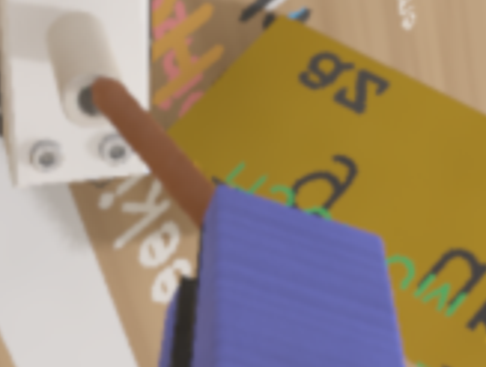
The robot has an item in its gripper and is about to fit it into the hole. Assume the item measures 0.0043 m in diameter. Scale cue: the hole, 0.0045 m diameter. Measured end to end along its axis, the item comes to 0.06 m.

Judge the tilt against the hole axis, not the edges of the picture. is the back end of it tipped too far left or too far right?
right

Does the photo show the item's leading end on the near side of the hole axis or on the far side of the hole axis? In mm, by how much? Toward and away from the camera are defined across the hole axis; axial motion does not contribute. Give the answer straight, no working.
near side, 2.1 mm

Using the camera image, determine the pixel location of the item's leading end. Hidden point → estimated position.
[101, 85]

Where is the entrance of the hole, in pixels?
[94, 101]

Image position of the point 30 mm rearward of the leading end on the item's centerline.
[197, 197]

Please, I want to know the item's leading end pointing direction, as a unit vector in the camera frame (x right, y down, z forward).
[-0.43, -0.42, 0.80]

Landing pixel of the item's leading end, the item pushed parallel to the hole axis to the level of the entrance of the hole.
[101, 84]

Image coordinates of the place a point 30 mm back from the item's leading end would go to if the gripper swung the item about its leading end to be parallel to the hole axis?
[143, 223]

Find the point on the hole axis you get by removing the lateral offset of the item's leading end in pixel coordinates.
[95, 103]
